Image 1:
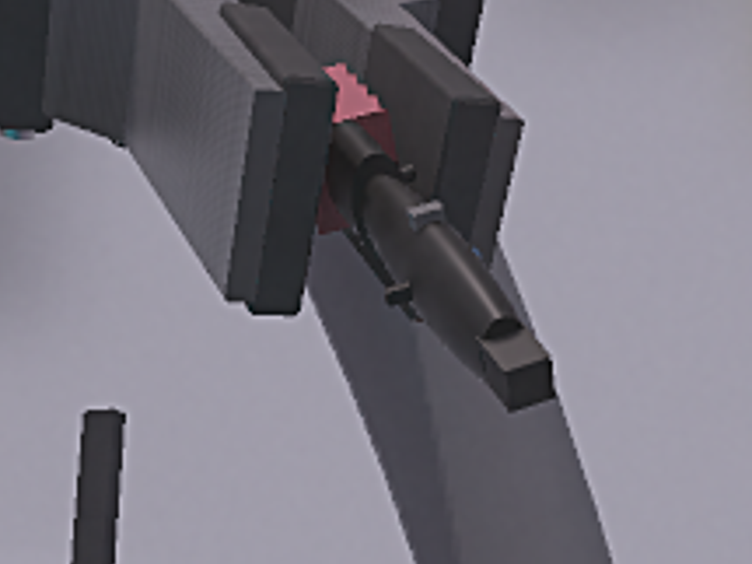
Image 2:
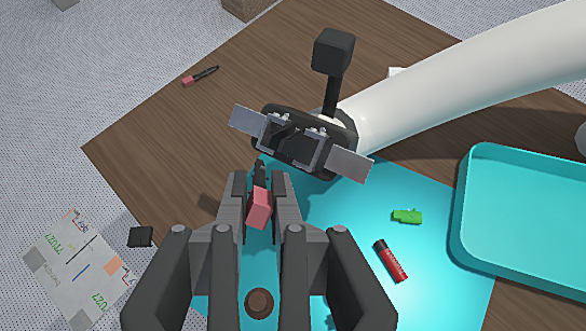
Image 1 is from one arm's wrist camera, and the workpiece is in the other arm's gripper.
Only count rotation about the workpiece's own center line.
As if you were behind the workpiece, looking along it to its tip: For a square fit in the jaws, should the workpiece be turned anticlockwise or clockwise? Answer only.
Anticlockwise

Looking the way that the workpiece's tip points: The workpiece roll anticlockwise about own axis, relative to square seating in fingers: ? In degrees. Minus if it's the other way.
-21

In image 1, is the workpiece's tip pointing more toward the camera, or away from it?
Toward

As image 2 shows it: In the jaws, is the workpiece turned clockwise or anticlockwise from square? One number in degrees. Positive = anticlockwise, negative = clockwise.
-21

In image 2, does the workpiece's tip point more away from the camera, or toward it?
Away
